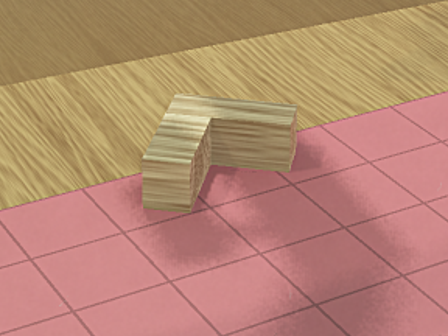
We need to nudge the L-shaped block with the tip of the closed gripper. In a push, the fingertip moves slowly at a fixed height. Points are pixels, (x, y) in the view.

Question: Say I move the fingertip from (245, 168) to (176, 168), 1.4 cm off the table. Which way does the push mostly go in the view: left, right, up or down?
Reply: left

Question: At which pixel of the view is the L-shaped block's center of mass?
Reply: (208, 145)

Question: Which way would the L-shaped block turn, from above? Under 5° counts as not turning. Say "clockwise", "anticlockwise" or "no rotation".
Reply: clockwise
